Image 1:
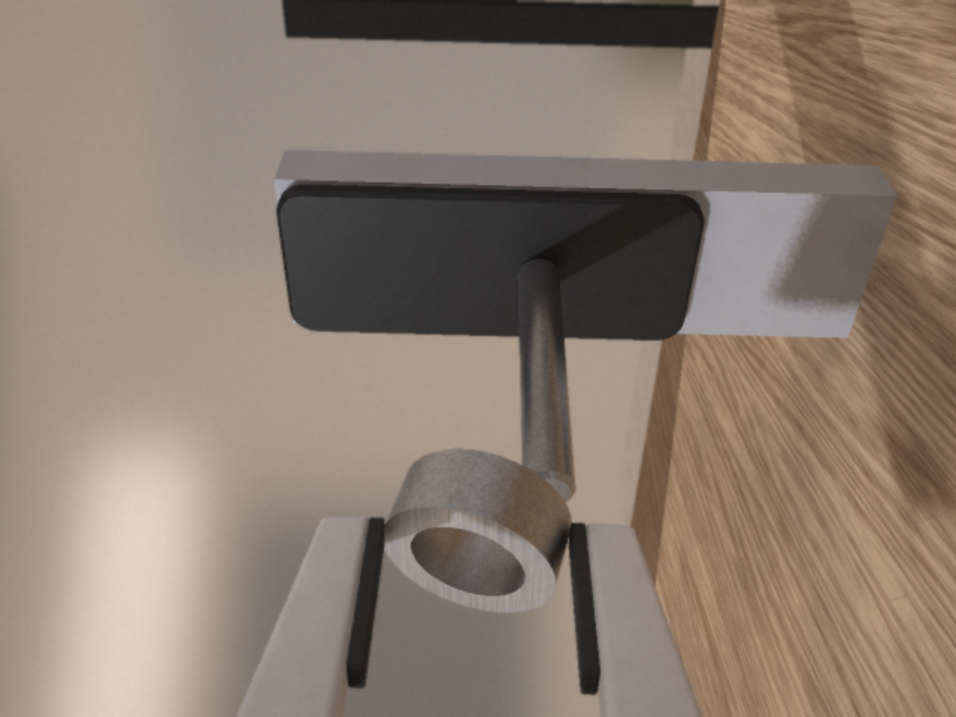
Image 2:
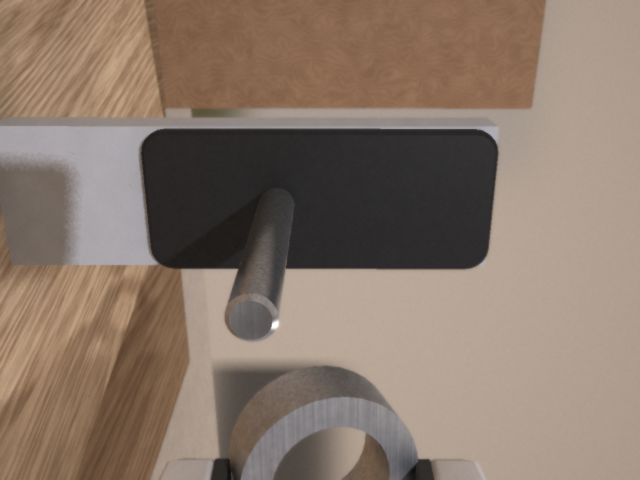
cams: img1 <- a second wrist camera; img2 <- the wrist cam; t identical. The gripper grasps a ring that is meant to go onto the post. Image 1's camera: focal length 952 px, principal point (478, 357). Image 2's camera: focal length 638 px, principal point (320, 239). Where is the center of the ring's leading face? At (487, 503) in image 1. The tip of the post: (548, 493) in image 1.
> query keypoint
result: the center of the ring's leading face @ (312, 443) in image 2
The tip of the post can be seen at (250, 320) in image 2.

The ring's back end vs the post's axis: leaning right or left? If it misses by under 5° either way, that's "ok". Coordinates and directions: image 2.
right

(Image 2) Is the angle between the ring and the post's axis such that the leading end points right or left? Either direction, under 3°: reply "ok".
left

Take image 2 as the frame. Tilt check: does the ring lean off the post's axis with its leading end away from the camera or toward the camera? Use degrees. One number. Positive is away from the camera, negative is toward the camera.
9

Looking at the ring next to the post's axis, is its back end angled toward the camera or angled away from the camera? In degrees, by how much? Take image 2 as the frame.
toward, 9°

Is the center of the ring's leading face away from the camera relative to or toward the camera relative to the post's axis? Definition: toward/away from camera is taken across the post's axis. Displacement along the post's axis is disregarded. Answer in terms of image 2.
away
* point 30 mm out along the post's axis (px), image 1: (556, 652)
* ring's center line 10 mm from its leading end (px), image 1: (467, 561)
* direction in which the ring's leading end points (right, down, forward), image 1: [0.29, -0.70, 0.65]
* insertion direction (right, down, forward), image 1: [0.02, -0.65, 0.76]
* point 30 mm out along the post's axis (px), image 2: (224, 439)
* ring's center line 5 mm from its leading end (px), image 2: (321, 461)
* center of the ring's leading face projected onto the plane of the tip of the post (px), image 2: (314, 389)
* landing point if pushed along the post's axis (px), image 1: (489, 435)

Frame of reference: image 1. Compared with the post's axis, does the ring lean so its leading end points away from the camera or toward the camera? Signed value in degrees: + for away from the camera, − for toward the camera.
-6

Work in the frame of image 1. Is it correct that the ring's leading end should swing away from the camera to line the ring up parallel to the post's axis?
yes

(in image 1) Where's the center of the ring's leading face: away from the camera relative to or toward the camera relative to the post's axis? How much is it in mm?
toward, 13.7 mm
